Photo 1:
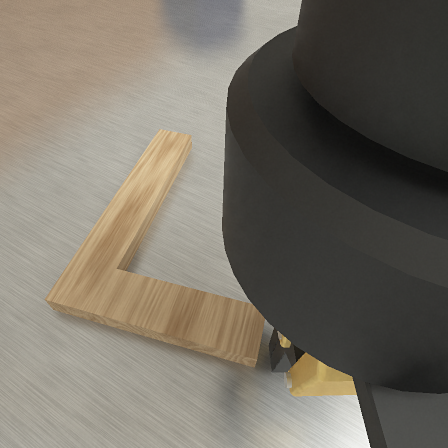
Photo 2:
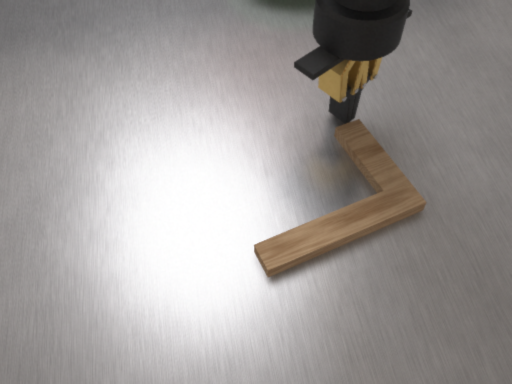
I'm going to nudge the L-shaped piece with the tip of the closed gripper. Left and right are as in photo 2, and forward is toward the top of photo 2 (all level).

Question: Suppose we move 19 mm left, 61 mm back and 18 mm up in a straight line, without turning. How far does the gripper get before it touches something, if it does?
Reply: About 6 mm
